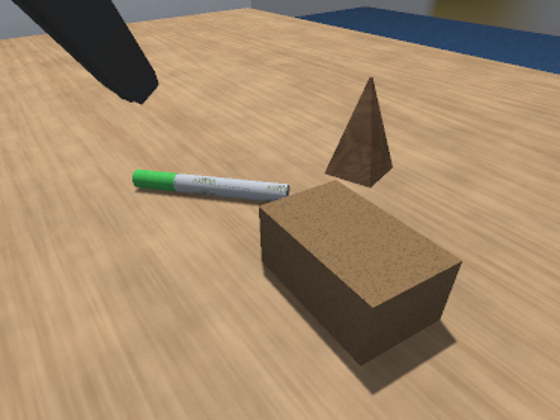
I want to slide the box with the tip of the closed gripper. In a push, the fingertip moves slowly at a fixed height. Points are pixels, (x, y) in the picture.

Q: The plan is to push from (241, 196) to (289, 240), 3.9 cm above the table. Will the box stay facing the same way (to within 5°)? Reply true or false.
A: false
